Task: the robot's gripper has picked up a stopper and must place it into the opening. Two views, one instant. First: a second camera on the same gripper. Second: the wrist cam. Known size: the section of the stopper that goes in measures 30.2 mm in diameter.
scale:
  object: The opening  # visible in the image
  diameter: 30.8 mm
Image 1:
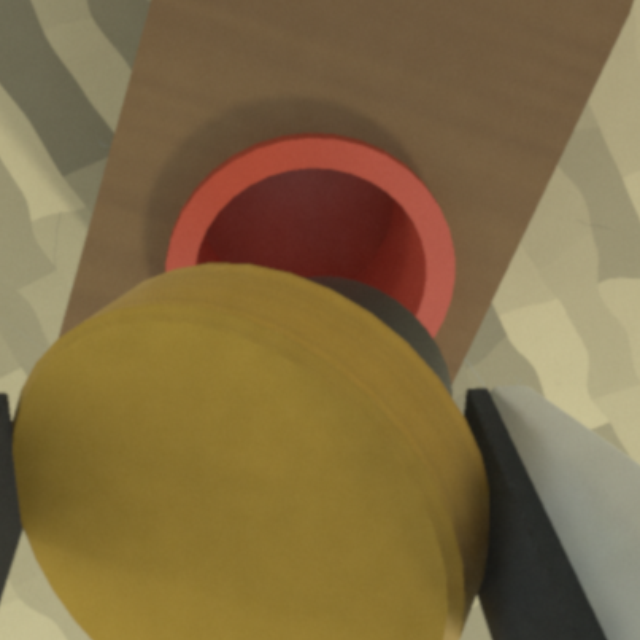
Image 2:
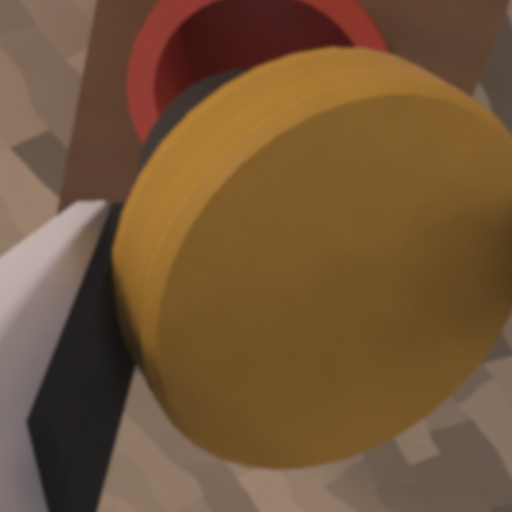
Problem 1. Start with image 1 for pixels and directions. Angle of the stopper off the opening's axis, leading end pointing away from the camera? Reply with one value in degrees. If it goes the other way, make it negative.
+6
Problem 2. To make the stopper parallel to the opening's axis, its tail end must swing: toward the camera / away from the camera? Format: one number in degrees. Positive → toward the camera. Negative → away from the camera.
-6
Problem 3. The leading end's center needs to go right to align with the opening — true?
No
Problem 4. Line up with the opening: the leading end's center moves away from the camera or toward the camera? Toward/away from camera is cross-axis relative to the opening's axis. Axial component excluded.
Toward
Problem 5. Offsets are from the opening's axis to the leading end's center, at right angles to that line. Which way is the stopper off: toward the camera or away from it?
Away from the camera, 1.5 mm.
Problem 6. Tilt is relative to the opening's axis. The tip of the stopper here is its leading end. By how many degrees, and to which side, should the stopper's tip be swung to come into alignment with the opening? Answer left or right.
26 degrees, left
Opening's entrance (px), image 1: (310, 280)
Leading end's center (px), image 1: (339, 384)
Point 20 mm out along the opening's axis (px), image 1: (323, 351)
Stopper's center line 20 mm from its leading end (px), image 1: (260, 481)
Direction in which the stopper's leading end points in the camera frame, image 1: [0.43, -0.37, 0.82]
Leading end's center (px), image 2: (239, 169)
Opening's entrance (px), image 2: (261, 97)
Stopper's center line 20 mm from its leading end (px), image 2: (314, 246)
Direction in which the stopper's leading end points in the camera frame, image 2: [-0.48, -0.43, 0.76]
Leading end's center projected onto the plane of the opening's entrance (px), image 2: (252, 89)
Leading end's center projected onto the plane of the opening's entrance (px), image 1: (320, 289)
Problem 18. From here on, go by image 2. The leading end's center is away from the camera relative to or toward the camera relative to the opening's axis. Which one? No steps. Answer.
Toward
